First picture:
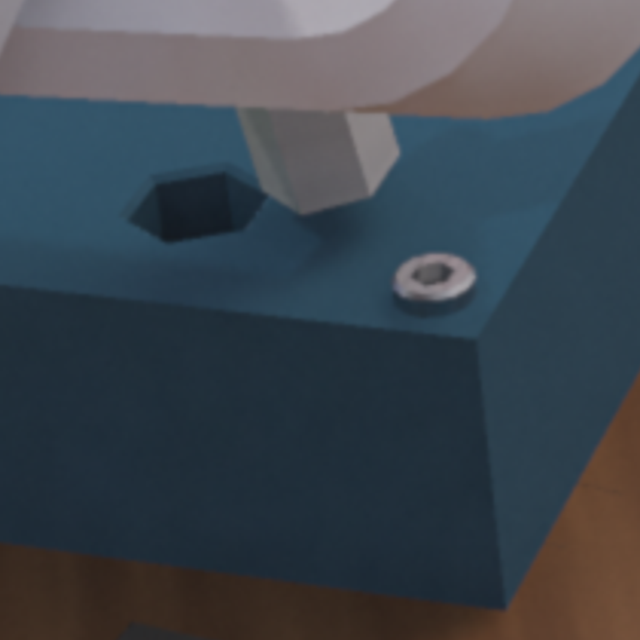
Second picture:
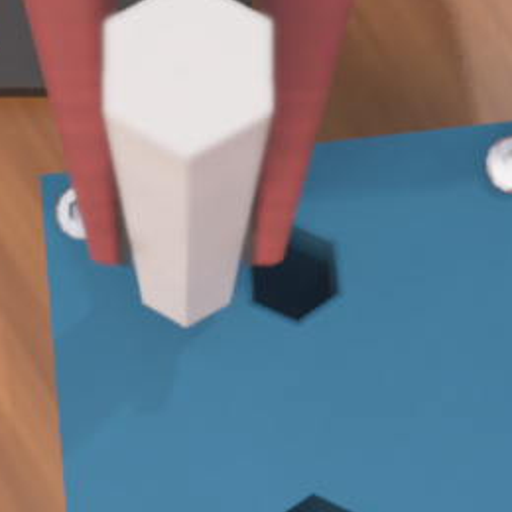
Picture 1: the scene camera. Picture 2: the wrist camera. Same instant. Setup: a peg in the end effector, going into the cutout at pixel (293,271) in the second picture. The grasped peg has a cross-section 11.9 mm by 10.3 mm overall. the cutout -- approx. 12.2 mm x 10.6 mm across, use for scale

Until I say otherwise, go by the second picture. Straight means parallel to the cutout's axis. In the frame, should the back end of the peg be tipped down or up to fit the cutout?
down
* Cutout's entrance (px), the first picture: (197, 202)
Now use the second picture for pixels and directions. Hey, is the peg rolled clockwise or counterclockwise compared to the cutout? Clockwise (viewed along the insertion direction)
Clockwise
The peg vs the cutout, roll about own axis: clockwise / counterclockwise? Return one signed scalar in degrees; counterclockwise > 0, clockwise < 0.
-5
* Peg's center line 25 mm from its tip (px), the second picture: (186, 217)
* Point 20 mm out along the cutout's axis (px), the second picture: (294, 248)
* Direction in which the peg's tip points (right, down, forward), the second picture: [0.03, 0.15, 0.99]
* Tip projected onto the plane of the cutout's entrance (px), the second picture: (190, 282)
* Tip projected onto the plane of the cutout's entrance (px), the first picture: (336, 216)
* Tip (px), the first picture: (331, 171)
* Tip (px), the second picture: (186, 278)
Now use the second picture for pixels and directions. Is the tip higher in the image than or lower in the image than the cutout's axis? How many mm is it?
1.1 mm lower
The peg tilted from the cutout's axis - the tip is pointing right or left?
Left
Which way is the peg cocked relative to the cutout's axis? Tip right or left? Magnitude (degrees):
6 degrees left
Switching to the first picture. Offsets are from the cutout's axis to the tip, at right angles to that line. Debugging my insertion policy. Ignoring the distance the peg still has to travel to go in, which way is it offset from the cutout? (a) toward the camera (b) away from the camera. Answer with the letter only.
a
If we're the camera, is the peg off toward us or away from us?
toward us
